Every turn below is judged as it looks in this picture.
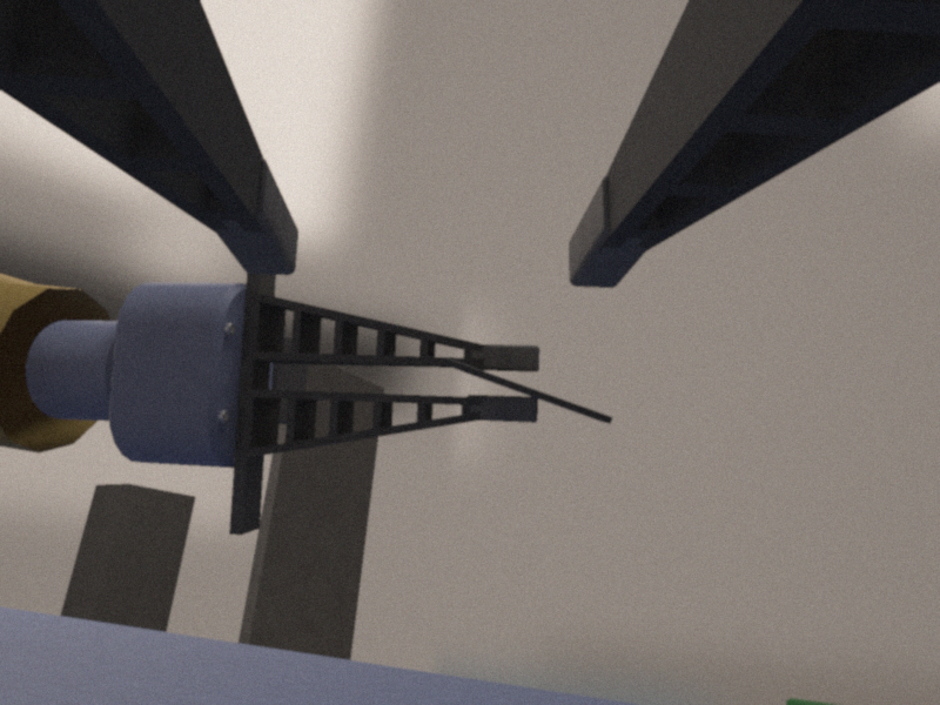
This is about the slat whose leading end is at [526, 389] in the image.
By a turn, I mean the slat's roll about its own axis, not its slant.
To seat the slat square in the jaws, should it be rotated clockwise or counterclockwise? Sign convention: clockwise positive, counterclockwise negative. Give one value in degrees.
-18
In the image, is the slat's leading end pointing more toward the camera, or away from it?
toward
